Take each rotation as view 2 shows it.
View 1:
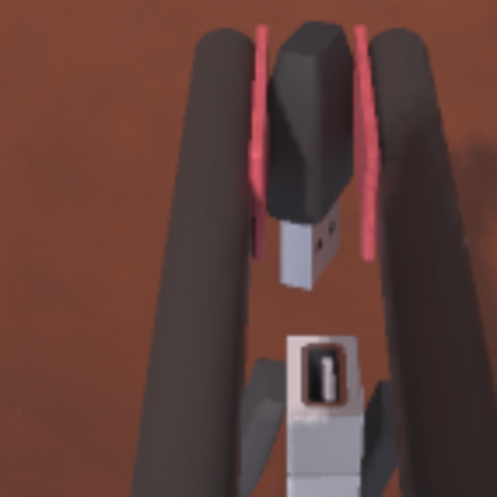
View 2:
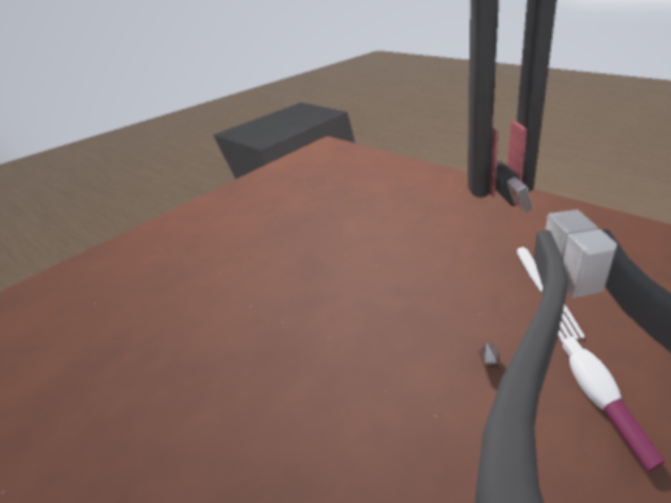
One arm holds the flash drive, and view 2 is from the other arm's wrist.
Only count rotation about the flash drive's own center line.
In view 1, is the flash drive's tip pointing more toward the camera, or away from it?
Away
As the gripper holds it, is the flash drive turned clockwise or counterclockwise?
Counterclockwise
